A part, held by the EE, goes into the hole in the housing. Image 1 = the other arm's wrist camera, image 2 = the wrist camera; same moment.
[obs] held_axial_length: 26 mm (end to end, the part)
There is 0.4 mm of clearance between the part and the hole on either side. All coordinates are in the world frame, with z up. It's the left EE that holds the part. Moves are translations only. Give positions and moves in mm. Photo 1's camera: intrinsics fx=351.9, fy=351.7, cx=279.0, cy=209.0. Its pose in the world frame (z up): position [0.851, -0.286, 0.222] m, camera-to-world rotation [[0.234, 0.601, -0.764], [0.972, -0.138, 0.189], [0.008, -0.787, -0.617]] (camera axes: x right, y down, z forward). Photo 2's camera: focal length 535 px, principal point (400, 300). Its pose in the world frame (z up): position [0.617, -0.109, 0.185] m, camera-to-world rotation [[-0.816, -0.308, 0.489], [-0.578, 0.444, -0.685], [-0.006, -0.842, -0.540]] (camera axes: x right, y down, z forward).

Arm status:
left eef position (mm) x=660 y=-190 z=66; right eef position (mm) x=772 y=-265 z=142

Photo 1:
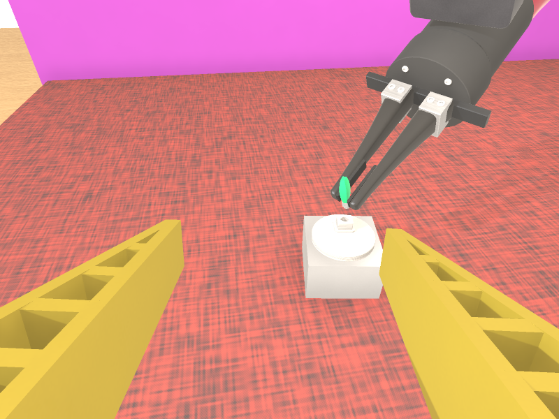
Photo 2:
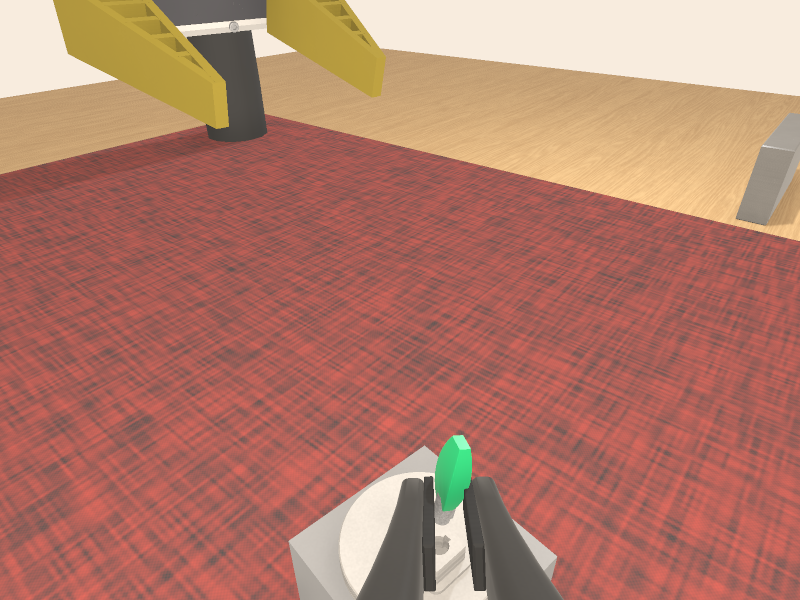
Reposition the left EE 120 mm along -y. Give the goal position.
x=660 y=-310 z=66
